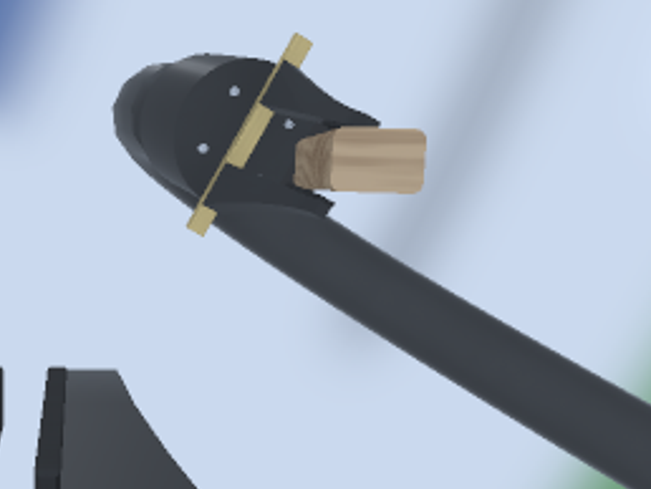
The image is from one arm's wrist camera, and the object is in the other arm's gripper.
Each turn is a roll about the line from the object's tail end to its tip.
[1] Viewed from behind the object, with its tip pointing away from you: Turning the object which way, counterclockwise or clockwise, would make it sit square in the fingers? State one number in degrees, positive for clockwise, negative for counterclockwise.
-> -27
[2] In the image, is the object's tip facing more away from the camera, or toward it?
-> Toward
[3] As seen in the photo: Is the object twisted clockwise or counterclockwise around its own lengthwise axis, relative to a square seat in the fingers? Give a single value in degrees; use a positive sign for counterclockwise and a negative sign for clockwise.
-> 27
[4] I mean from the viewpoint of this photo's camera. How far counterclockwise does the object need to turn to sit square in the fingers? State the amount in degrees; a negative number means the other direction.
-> -27
